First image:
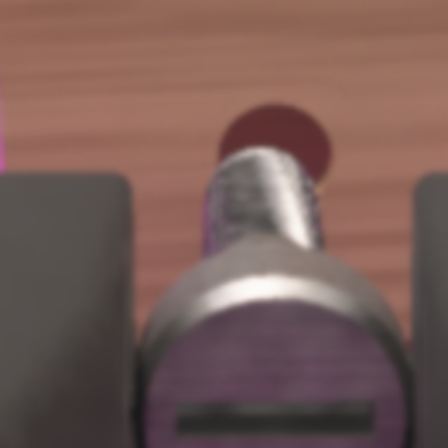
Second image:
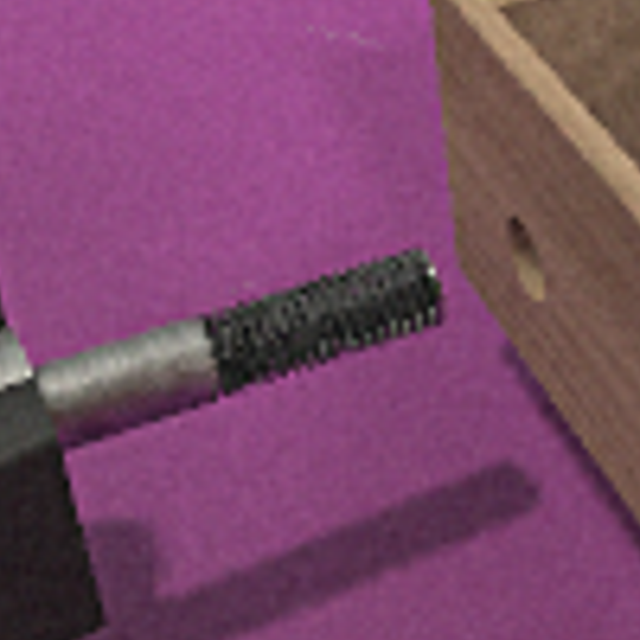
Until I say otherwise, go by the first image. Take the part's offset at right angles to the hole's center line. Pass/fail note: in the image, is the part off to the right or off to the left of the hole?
Off to the left

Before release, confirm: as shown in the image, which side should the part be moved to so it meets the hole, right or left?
Right

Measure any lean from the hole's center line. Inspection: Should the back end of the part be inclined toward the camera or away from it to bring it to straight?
The back end should be inclined 2.6° away from the camera.
